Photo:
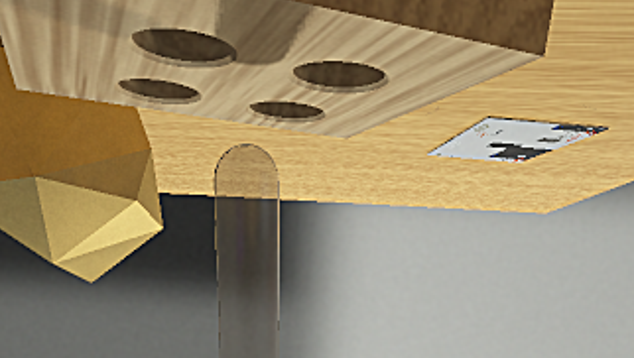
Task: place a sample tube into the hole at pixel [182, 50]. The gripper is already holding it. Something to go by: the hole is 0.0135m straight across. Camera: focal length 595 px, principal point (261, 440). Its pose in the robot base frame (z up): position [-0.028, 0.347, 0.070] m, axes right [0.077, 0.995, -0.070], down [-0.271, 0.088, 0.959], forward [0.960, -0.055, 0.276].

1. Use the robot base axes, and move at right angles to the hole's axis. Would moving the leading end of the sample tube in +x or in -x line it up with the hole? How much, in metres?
-x, 0.005 m
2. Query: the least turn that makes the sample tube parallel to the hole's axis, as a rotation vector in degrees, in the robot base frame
[5, -1, 0]
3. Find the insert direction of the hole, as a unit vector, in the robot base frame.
[0.00, 0.00, -1.00]
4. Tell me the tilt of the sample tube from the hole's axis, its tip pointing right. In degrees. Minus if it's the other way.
-5
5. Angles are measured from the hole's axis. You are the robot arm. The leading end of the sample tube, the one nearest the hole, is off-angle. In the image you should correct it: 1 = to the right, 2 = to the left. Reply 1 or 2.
1
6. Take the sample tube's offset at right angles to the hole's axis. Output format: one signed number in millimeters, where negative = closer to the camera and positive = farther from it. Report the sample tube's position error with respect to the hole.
3
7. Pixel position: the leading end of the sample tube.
(245, 145)
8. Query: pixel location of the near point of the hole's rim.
(180, 31)
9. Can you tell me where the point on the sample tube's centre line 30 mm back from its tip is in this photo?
(249, 349)
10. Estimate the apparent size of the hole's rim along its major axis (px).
101 px
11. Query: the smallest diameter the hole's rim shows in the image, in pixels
34 px
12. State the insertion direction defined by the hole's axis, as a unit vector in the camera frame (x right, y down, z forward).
[0.07, -0.96, -0.28]
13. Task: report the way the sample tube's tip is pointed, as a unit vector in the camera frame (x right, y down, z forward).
[-0.01, -0.96, -0.28]
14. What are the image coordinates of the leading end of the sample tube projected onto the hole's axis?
(180, 134)
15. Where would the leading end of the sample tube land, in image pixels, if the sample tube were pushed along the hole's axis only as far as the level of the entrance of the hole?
(250, 65)
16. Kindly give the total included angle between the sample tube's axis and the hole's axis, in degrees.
5 deg
